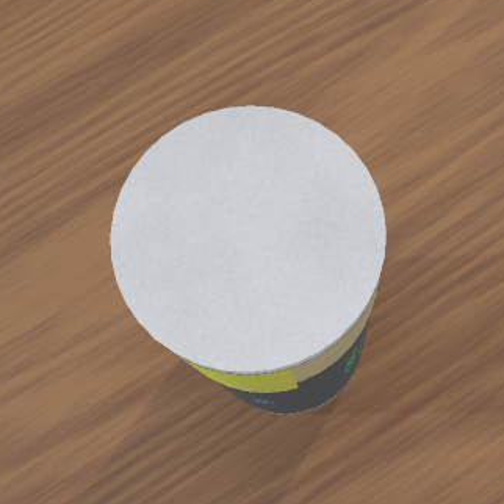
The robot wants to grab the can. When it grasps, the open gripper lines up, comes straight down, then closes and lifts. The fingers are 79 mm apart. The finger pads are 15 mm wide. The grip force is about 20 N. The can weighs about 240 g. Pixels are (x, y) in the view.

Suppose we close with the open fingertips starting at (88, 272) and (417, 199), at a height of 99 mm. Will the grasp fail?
No.
